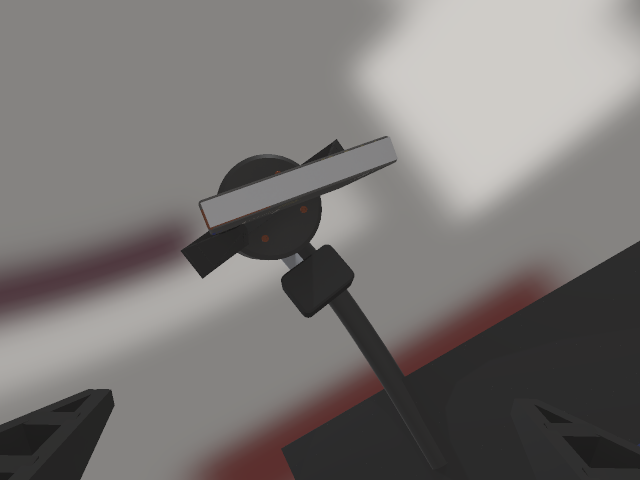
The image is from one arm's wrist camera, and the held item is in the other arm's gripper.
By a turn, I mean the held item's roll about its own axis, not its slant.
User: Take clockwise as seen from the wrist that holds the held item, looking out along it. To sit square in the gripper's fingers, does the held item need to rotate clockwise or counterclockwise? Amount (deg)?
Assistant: clockwise, 15.7°
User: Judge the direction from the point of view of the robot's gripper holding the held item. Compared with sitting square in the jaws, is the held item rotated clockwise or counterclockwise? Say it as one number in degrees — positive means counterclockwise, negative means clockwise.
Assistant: 15.7
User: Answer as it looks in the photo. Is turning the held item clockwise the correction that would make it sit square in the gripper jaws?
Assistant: no
